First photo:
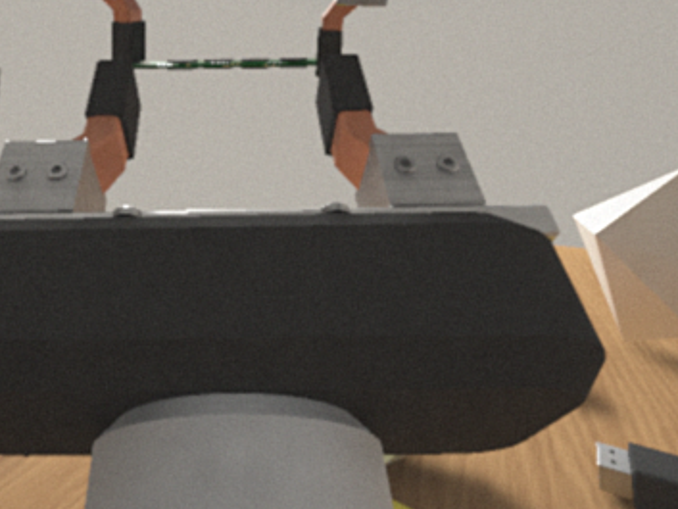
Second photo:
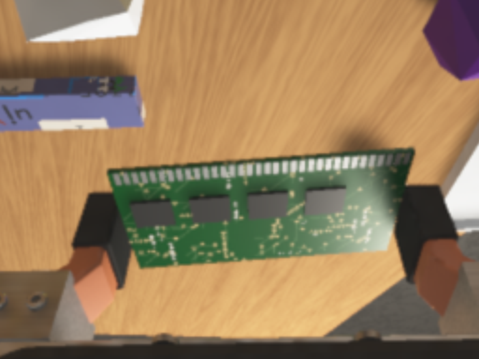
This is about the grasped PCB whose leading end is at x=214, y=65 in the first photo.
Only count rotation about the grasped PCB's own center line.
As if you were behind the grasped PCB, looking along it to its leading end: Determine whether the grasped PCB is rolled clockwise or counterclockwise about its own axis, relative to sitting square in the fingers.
Clockwise
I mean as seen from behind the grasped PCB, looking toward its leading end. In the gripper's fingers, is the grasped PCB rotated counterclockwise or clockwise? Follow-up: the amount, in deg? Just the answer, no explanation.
Clockwise, 4°
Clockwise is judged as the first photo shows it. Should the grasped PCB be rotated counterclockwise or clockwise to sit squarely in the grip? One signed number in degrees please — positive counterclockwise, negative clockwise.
-4
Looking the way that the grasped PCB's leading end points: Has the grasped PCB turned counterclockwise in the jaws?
No
